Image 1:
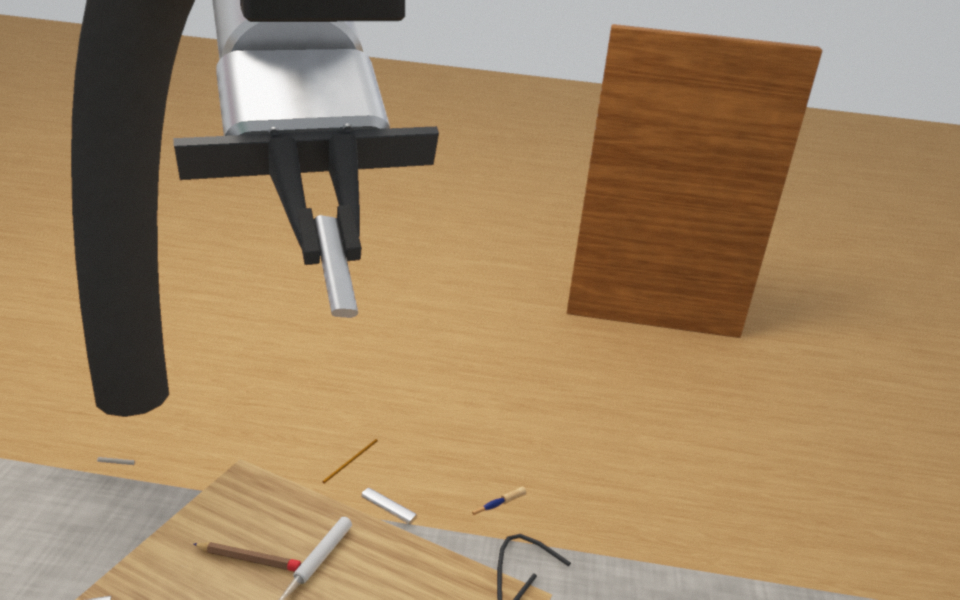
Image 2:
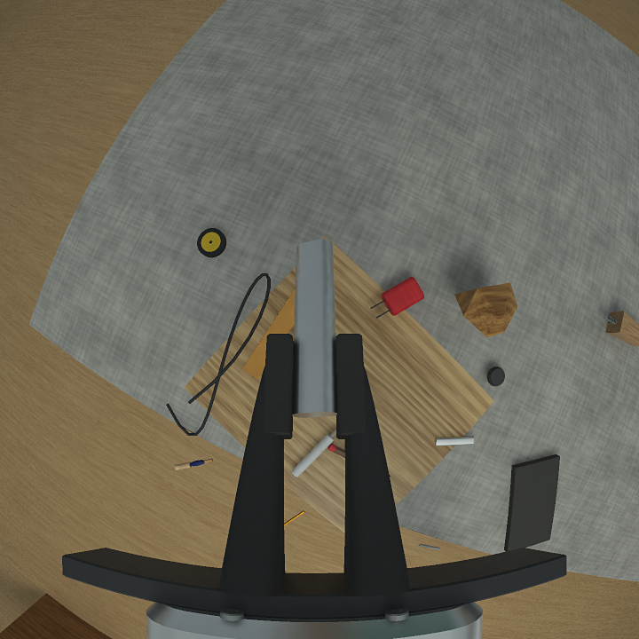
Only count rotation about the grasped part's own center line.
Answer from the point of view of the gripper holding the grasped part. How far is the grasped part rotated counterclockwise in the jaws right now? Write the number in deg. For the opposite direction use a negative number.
18.3
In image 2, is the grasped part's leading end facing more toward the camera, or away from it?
Away
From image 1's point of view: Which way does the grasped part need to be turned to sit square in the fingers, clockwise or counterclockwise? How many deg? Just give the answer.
18.3° counterclockwise
